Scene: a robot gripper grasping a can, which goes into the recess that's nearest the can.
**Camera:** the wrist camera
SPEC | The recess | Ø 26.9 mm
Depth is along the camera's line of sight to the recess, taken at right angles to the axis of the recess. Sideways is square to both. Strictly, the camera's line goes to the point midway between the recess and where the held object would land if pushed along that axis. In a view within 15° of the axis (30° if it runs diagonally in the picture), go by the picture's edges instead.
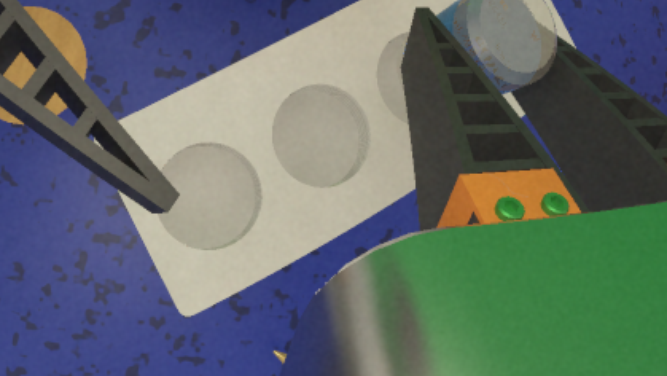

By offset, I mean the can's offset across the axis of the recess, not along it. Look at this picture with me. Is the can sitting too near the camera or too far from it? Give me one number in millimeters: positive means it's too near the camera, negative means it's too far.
+1.9 mm
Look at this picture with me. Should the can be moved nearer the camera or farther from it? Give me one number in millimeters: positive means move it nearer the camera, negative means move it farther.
-1.9 mm
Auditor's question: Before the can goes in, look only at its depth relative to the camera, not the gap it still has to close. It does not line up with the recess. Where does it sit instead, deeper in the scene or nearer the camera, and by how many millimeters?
Nearer the camera, 1.9 mm
